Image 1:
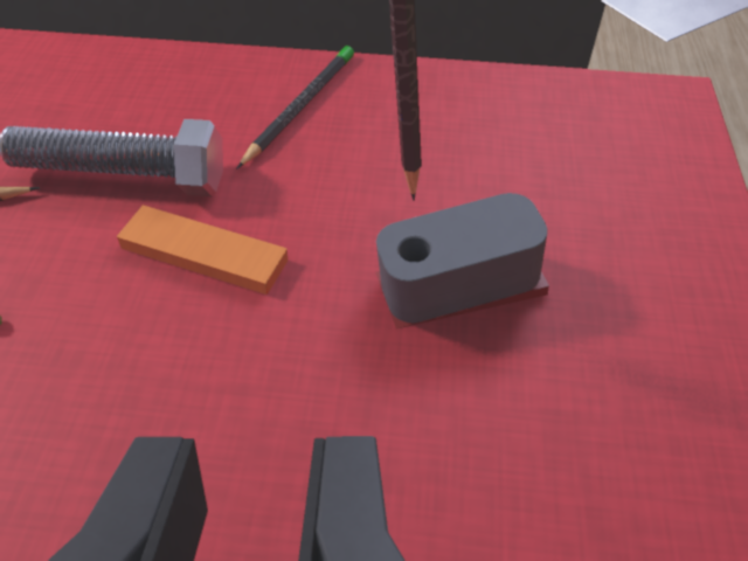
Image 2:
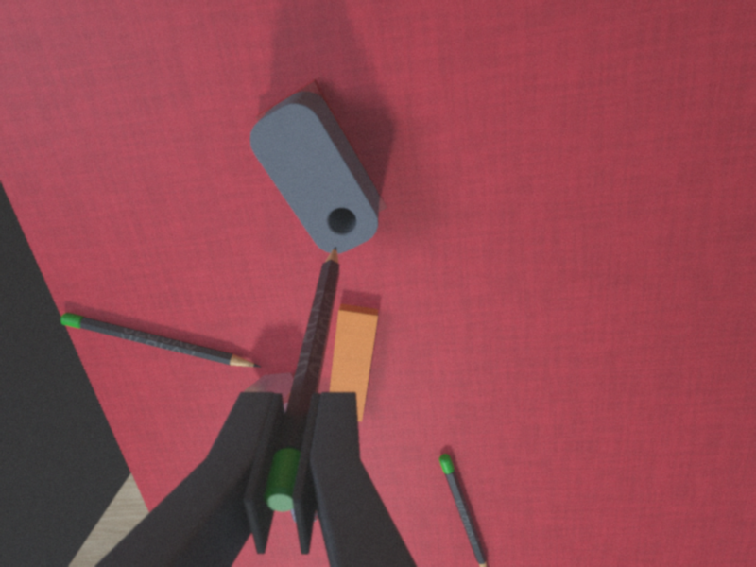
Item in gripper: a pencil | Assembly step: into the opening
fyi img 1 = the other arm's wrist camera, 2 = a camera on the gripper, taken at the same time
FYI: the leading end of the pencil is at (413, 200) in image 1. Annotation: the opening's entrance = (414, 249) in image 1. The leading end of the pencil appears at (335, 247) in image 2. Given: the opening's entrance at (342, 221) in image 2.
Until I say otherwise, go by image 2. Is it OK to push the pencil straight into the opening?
Yes. It's lined up and straight, so push it straight in.
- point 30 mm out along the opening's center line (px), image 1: (411, 195)
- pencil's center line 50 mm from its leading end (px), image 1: (407, 87)
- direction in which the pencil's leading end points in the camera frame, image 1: [0.09, 0.61, 0.79]
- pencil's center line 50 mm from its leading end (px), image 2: (320, 318)
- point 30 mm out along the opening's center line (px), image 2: (335, 251)
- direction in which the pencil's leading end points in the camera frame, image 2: [0.02, -0.50, 0.86]
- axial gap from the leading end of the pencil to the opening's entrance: 27.4 mm
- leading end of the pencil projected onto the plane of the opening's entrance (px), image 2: (341, 219)
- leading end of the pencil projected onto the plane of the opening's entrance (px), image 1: (416, 248)
